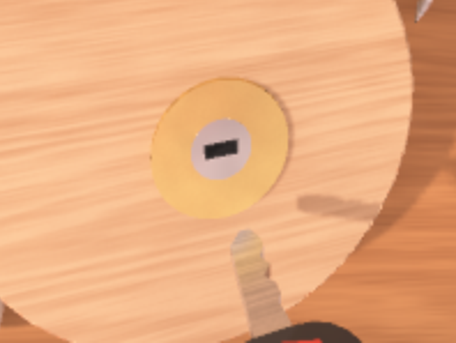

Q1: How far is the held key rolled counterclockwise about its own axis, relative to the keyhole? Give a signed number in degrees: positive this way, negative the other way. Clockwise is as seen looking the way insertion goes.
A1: 0.0
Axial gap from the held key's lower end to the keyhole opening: 11.8 mm
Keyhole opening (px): x=221, y=149
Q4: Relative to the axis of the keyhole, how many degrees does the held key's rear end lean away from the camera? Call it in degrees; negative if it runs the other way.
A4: 6.2
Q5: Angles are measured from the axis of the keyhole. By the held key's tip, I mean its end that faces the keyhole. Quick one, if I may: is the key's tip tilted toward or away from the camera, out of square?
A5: Toward
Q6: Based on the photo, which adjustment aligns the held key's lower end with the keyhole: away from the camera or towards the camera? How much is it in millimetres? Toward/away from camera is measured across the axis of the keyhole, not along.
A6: 11.3 mm towards
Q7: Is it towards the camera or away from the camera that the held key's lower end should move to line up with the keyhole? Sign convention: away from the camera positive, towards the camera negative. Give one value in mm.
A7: -11.3
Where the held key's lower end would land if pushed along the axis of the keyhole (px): x=235, y=200
